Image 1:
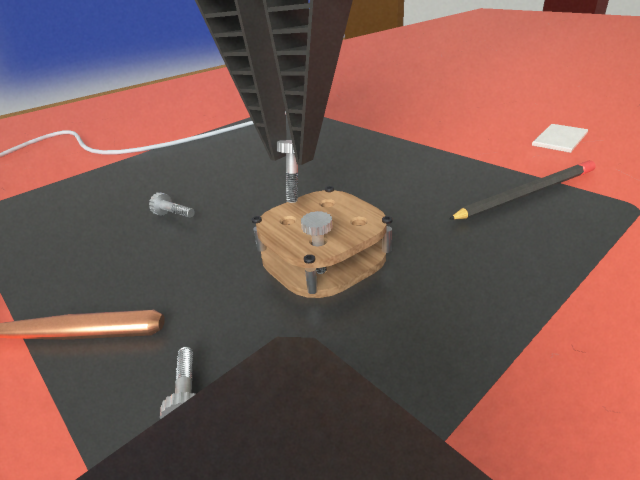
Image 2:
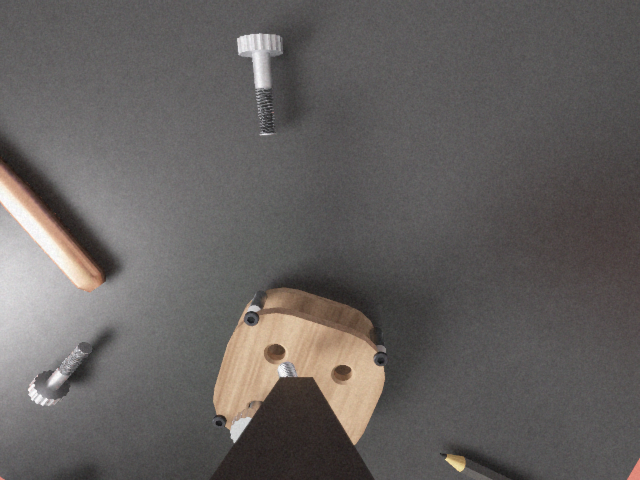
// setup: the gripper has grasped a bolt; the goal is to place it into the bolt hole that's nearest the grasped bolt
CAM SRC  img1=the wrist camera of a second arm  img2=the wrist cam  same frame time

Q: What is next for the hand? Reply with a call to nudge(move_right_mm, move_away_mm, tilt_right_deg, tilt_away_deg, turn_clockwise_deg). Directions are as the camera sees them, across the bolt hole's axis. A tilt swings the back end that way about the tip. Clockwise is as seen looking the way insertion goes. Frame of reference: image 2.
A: nudge(-4.6, 1.1, -13, 7, 0)
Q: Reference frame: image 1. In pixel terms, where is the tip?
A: [291, 201]
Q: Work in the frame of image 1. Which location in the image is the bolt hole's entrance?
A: [288, 220]
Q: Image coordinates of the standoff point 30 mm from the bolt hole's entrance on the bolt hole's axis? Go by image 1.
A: [281, 166]
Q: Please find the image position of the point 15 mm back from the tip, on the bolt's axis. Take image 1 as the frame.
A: [291, 171]
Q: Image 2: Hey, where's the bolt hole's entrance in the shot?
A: [276, 353]
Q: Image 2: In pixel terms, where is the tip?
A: [286, 368]
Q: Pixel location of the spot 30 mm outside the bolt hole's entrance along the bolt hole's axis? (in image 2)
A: [260, 413]
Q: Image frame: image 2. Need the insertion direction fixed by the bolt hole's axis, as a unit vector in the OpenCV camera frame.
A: [0.04, -0.28, 0.96]
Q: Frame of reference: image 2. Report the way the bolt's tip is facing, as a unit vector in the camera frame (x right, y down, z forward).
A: [-0.22, -0.22, 0.95]
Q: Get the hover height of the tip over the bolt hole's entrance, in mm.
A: 8.8
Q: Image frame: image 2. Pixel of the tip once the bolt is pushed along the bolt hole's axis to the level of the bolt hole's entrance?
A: [289, 354]
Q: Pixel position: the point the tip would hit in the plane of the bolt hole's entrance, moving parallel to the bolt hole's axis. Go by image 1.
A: [293, 216]
